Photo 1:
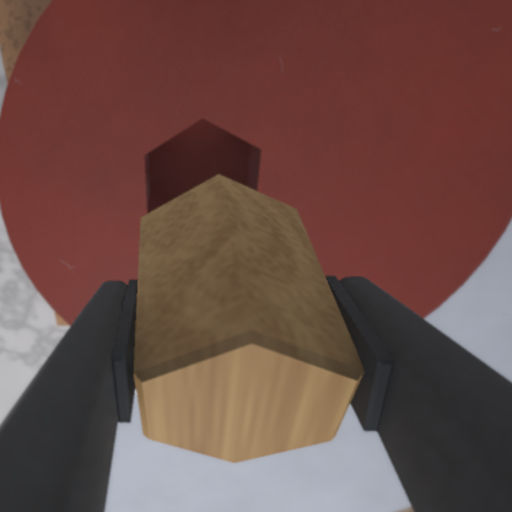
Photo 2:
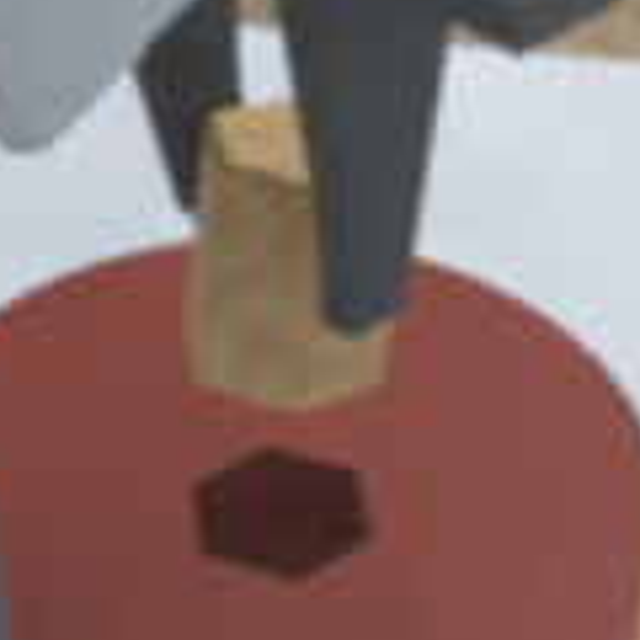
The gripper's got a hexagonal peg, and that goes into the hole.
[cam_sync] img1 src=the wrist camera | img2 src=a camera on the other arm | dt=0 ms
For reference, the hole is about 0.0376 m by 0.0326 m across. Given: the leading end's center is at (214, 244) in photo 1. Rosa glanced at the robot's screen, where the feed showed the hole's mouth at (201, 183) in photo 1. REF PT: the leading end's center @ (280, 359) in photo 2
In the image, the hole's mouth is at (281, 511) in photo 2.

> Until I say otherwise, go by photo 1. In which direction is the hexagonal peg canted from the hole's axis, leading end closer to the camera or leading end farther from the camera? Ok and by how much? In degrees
closer, 9 degrees
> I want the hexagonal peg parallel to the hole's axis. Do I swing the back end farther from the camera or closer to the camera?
closer
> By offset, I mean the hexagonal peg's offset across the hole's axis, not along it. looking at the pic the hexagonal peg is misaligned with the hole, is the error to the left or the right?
to the right
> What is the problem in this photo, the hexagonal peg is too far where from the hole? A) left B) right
B
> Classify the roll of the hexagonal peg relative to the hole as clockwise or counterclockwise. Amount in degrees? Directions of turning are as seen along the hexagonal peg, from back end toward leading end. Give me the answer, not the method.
counterclockwise, 1 degree
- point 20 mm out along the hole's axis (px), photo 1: (205, 213)
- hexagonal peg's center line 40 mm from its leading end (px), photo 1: (240, 403)
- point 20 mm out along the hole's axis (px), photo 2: (283, 431)
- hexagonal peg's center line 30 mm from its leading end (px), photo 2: (302, 206)
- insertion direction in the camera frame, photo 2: [-0.06, 0.75, 0.66]
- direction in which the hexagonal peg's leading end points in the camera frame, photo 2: [-0.16, 0.82, 0.56]
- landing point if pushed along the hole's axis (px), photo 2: (277, 508)
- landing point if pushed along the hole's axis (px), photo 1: (204, 182)
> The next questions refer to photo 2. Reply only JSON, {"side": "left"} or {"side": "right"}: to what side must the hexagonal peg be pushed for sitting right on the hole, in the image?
{"side": "right"}
